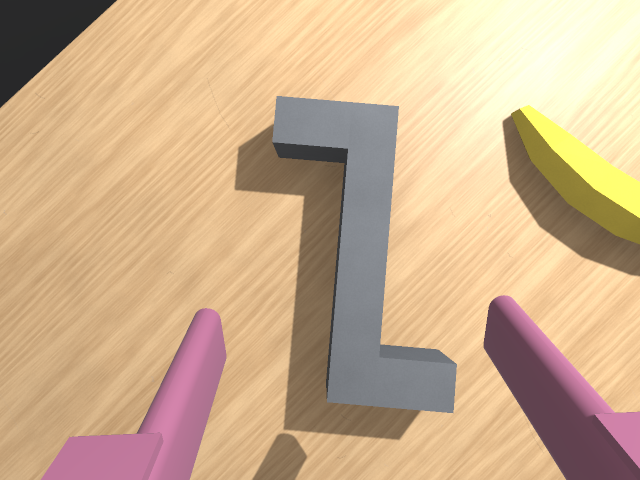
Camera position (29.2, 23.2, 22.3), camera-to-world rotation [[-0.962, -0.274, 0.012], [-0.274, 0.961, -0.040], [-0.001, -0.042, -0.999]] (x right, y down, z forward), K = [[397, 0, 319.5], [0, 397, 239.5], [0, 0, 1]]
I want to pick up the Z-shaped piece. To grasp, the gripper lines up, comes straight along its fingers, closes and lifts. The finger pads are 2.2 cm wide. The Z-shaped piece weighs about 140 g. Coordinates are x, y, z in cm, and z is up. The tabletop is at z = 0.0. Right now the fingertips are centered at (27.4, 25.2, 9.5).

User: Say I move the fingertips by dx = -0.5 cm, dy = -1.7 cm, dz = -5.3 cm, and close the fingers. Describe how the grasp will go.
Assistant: The fingers miss it, and close on air.

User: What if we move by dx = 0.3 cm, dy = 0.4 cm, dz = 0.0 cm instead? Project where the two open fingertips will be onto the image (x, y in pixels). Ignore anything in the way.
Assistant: (209, 347) and (471, 335)

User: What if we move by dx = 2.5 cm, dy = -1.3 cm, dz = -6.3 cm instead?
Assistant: (213, 269) and (387, 262)
